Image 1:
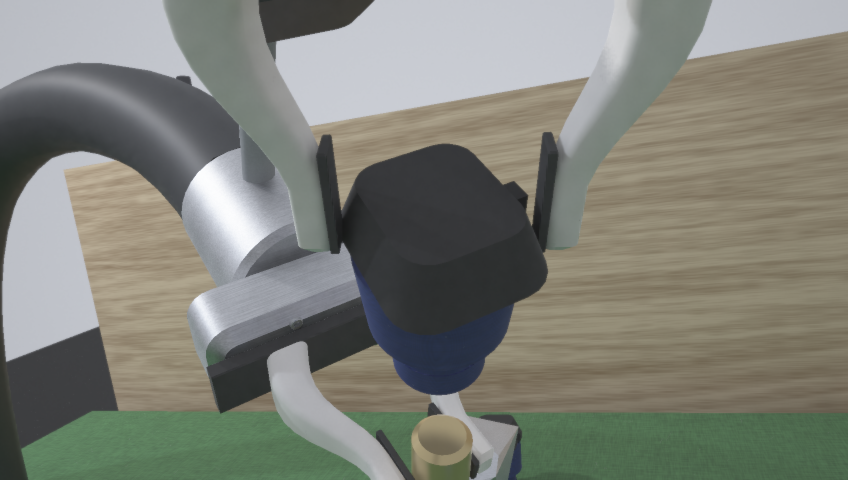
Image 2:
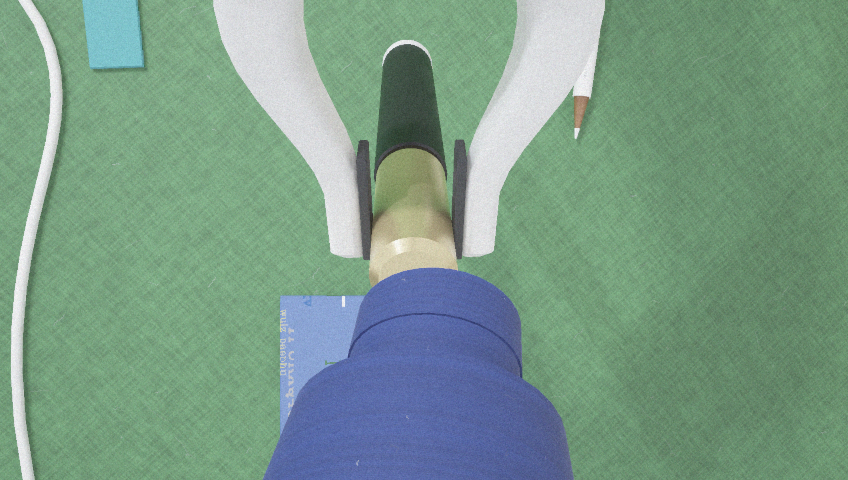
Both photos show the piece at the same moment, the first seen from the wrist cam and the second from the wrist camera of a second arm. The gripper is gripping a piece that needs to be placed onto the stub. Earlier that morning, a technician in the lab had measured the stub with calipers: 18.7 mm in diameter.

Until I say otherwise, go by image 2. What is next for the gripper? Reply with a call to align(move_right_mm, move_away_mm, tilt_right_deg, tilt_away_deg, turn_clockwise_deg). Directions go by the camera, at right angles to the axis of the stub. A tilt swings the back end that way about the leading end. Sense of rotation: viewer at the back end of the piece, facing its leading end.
align(-4.1, 8.1, 8, -8, 0)
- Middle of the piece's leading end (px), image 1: [438, 355]
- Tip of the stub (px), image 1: [442, 434]
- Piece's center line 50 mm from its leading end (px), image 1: [438, 232]
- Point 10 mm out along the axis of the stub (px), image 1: [443, 412]
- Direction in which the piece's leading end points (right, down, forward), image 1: [0.02, 0.71, 0.70]
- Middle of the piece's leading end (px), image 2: [438, 326]
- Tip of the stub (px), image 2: [413, 280]
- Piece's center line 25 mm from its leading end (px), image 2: [423, 464]
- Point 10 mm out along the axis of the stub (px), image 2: [414, 311]
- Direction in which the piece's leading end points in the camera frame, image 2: [0.10, -0.64, 0.76]
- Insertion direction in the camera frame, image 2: [-0.03, -0.53, 0.85]
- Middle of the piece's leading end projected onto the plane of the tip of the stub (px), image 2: [432, 246]
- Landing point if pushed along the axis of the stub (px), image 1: [436, 411]

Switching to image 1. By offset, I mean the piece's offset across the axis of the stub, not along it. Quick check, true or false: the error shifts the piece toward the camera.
False

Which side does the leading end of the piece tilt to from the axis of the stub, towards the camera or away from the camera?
Away

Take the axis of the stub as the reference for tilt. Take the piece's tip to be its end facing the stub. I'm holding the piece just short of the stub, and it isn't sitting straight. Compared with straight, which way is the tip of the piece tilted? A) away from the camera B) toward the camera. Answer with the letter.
A
